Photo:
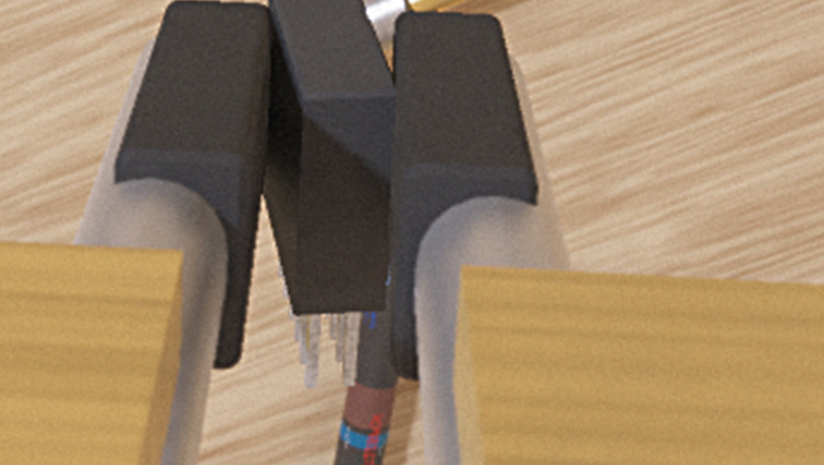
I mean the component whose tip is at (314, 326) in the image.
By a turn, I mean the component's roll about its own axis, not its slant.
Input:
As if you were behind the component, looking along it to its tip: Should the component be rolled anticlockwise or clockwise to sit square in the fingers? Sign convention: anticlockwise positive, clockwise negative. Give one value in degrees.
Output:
-11

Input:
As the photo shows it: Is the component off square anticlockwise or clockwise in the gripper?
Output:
anticlockwise
